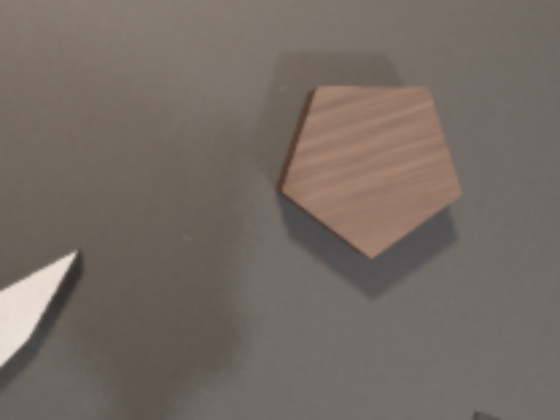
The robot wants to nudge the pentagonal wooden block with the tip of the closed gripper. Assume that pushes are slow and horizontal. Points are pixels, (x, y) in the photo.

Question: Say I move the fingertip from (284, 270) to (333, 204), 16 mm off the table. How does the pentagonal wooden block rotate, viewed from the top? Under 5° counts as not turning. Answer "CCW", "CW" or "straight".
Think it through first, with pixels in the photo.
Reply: In the photo, it goes mostly up.
The center of mass is at (365, 164).
The push's line passes through the center of mass.
Pushing up, through the center of mass, slides it with almost no turn.
Answer: straight
